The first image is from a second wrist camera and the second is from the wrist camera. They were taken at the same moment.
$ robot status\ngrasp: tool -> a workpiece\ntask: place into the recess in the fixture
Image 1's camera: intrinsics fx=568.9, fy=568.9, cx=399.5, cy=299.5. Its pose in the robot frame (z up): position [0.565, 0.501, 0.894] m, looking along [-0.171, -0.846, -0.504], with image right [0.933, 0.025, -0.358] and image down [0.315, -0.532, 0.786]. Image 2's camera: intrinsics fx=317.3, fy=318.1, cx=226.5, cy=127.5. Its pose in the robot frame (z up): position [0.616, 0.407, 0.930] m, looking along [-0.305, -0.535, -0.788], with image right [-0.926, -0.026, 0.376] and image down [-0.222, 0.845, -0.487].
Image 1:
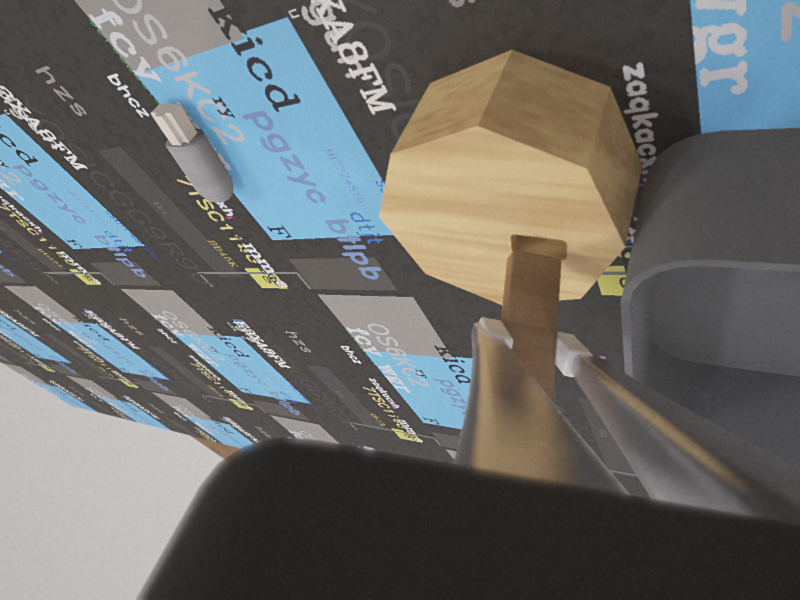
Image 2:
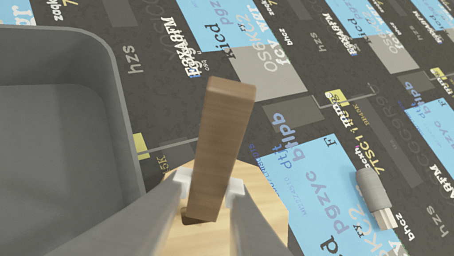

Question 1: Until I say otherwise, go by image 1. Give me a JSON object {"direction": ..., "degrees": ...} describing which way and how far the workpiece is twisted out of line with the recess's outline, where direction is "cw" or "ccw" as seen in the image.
{"direction": "cw", "degrees": 24.0}
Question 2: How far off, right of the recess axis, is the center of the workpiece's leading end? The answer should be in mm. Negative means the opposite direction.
-0.3
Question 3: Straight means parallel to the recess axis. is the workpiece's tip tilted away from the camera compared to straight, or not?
no
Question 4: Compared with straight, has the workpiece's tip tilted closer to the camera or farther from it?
Closer to the camera.
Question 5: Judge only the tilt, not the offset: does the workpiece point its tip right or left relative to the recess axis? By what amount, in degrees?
Left, 11.5°
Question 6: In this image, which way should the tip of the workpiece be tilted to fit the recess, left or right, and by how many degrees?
Right, 11.5 degrees
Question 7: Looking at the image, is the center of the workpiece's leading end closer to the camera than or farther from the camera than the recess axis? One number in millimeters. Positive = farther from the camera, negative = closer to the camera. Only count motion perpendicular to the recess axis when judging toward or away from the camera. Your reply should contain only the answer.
-1.2
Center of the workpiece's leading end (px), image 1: (534, 257)
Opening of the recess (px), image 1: (538, 247)
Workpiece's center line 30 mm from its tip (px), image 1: (526, 349)
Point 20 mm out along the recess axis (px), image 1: (522, 296)
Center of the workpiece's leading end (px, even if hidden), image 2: (201, 213)
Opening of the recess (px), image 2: (197, 214)
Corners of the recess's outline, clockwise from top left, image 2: (179, 207), (212, 203), (215, 221), (182, 226)
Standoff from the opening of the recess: 5.6 mm
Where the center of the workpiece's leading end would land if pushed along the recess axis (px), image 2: (198, 216)
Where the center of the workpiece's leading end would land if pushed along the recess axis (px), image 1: (538, 244)
